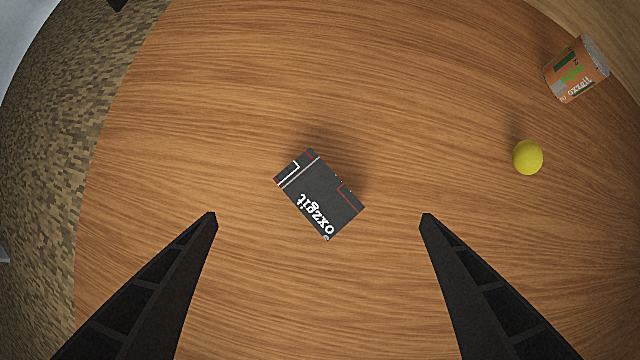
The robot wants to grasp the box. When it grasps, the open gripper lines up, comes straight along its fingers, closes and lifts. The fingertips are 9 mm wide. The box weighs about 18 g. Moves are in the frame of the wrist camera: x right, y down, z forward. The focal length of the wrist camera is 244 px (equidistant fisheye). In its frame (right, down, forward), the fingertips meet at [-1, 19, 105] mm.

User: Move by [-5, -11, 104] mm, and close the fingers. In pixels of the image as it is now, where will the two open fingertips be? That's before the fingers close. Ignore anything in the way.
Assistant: [259, 188] and [367, 189]

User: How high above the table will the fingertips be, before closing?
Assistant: 7 mm

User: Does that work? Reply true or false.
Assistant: true
